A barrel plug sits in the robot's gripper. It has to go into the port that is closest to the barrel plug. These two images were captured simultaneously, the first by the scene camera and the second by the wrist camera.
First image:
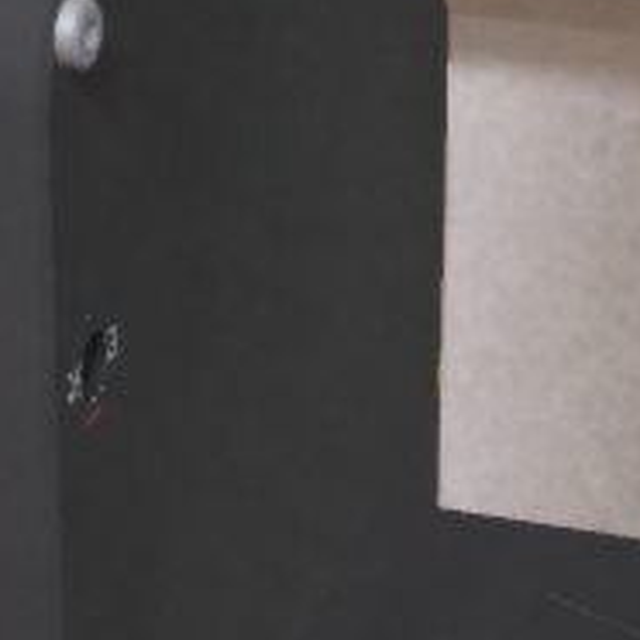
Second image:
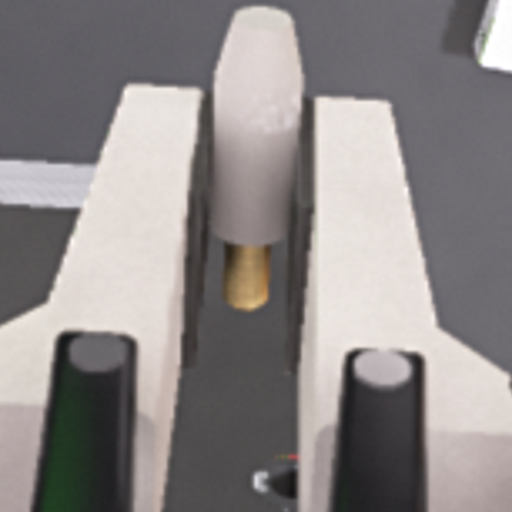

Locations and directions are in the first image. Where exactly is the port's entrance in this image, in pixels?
[93, 366]
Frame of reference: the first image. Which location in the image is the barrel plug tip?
[436, 372]
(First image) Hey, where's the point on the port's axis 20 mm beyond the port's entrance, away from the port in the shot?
[318, 399]
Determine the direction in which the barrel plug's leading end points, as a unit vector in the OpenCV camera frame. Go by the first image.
[-0.97, -0.13, 0.20]
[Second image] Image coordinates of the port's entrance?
[293, 482]
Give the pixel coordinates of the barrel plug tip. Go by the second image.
[244, 300]
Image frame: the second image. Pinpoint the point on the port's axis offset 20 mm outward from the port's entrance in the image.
[304, 357]
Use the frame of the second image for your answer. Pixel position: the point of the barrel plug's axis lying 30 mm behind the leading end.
[259, 77]
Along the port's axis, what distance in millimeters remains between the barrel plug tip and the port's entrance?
28.0 mm
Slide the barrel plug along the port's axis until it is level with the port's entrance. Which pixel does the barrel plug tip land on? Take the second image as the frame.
[232, 478]
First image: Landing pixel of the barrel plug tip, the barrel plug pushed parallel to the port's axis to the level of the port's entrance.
[126, 327]
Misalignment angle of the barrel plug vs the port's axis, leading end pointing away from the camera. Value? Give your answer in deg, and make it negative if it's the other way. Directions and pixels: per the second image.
0.0
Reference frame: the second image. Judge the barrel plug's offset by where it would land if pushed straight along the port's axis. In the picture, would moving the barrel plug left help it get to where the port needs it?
No
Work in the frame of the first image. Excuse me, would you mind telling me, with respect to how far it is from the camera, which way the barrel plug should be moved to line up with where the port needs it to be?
Nearer the camera
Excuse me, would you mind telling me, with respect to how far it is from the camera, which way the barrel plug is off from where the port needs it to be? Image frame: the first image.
Too far from the camera
